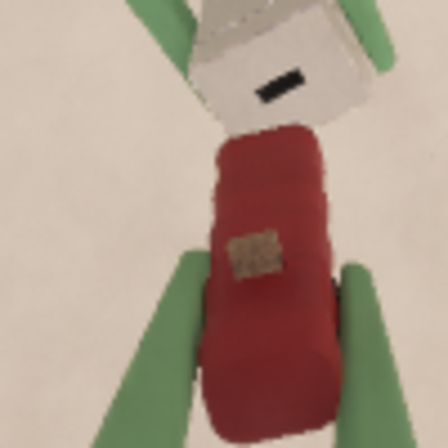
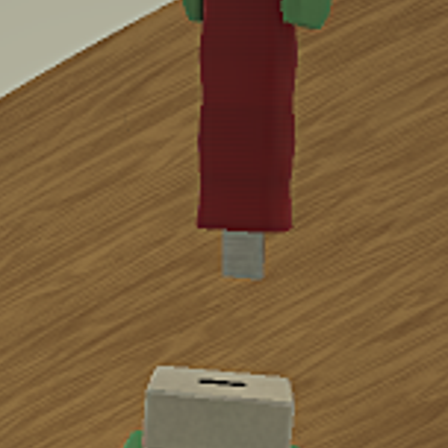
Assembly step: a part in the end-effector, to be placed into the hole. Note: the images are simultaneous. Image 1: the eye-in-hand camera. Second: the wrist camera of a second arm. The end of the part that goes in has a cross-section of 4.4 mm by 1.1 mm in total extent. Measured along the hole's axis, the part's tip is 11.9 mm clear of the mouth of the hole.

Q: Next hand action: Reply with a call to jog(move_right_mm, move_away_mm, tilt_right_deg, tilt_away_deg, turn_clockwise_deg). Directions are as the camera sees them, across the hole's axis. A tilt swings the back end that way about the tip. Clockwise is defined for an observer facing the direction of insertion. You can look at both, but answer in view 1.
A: jog(0.7, -1.1, -1, 5, -17)

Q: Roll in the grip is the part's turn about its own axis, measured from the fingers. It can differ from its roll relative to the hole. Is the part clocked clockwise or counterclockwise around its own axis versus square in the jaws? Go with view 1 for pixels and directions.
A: Counterclockwise

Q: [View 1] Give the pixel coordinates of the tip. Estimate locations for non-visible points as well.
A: (270, 144)

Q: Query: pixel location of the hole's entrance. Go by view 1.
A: (280, 86)

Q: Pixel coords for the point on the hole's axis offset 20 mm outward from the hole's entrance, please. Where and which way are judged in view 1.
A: (276, 171)

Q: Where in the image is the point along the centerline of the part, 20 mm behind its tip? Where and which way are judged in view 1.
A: (270, 229)

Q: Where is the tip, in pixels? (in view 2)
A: (242, 277)

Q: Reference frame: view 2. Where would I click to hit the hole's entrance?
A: (221, 382)

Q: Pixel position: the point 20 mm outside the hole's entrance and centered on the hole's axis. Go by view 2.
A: (238, 203)

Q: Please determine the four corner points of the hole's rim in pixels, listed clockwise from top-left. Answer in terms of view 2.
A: (199, 378), (244, 383), (244, 386), (199, 382)

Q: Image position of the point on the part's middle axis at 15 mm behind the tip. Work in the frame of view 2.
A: (246, 140)

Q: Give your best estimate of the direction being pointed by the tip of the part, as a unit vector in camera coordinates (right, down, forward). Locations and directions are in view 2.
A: [-0.02, 0.94, 0.33]

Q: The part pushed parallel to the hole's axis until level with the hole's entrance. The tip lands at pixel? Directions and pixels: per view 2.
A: (232, 382)

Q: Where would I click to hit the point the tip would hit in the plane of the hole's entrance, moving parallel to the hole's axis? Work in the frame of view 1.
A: (273, 96)

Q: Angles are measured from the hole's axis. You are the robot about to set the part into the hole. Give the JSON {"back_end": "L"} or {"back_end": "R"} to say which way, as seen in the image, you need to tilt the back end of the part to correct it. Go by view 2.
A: {"back_end": "R"}

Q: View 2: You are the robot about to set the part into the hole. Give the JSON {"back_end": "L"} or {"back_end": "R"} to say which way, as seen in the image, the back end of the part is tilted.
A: {"back_end": "L"}
